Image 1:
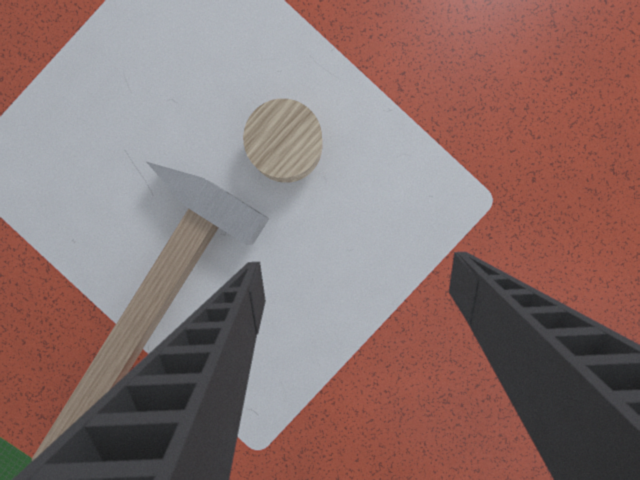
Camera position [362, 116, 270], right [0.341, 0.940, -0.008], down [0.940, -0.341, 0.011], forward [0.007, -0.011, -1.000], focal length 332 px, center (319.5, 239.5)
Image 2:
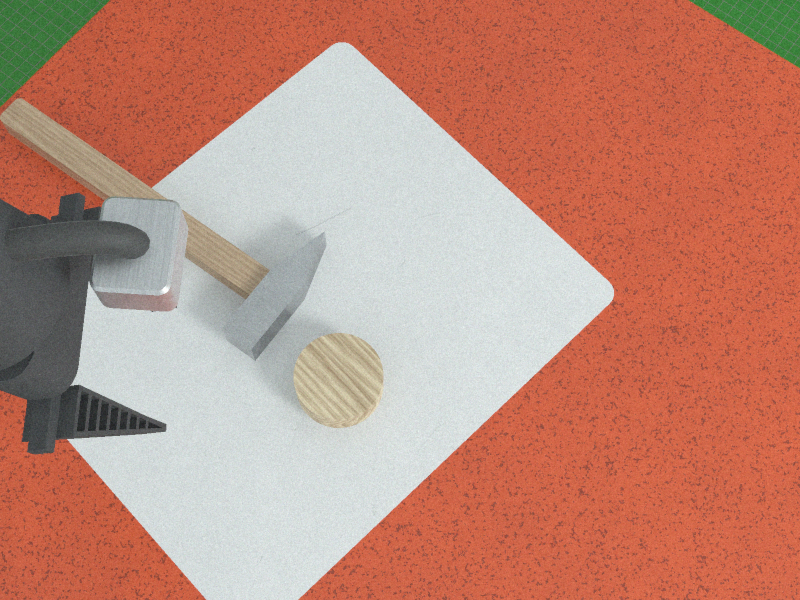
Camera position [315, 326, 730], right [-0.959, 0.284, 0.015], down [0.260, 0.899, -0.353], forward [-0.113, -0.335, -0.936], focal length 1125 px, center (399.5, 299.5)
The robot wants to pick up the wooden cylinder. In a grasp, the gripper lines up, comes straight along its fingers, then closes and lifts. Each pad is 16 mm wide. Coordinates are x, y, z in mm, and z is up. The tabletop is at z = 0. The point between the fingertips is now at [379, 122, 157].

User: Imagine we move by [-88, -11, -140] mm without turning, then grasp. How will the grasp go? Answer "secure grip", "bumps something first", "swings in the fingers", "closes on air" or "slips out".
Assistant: secure grip
